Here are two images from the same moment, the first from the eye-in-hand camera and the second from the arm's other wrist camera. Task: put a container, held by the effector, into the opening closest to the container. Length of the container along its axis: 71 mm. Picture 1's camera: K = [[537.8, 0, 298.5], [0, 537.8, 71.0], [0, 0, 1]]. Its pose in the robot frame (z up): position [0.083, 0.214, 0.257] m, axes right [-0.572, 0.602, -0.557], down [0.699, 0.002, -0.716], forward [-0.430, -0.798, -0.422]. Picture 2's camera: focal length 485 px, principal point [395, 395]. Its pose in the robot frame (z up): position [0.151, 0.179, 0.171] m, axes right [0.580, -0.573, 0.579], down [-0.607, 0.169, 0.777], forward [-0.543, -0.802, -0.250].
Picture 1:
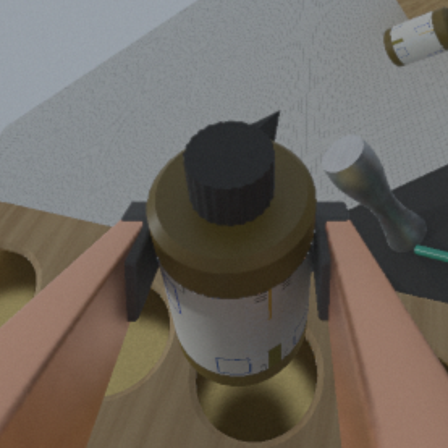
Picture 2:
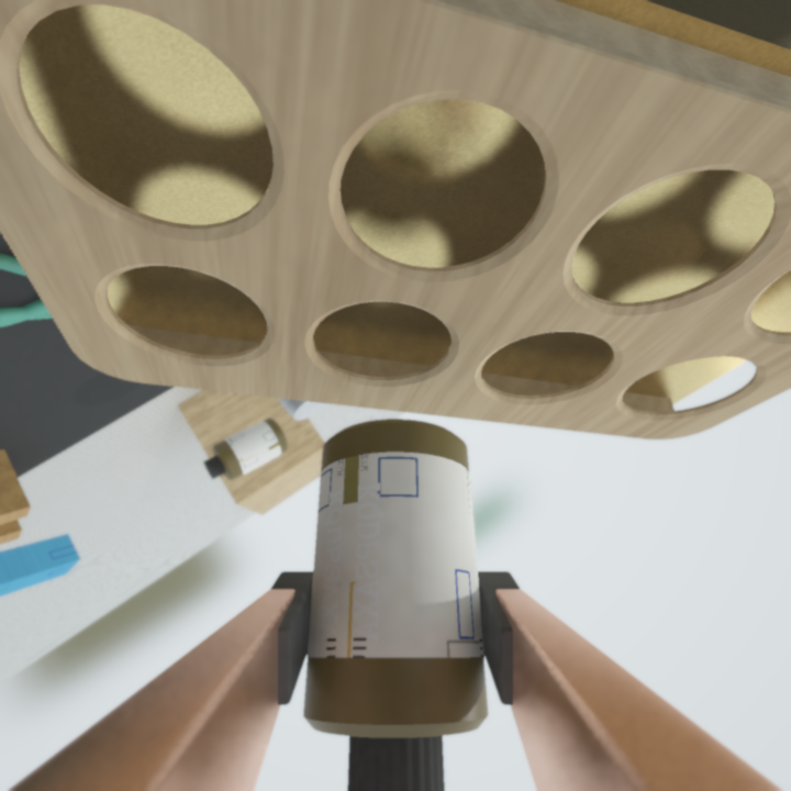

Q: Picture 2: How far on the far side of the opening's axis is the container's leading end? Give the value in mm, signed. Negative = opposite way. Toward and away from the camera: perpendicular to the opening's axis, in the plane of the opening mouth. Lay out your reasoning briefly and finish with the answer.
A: Picture 2: leading end at [395, 446], opening at [382, 349]
Picture 1: leading end at [243, 319], opening at [256, 369]
Let g be the gap along the axis, d the offset away from picture 2's camera, and s the offset to the right in picture 2
s ≈ 3.5 mm
In picture 2 it looks 24.5 mm out along the axis: 0.83 g + 0.55 d - 0.01 s = 24.5
In picture 1 it looks 13.0 mm out along the axis: 0.36 g + 0.93 d + 0.1 s = 13.0
Solving: g = 27.6 mm, d = 2.9 mm
=> 2.9
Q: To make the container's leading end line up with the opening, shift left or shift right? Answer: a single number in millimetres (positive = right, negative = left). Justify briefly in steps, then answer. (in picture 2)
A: Leading end at [395, 446], opening at [382, 349]
Gap along the axis ≈ 27.5 mm
Pushed straight in, it lands at [395, 355]
Its miss has a component of 12.7 px right
Scale that way ≈ 3.58 px/mm
Offset = 12.7 / 3.58 = 3.5 mm
=> -3.5
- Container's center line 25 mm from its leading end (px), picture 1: [239, 273]
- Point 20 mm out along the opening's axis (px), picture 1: [255, 341]
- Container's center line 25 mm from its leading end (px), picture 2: [395, 546]
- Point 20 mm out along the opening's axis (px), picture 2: [381, 414]
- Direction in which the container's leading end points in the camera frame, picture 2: [0.00, -0.88, 0.47]
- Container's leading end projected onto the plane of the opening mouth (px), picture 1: [246, 360]
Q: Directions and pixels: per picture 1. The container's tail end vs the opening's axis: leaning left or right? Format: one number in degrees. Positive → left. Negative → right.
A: 0
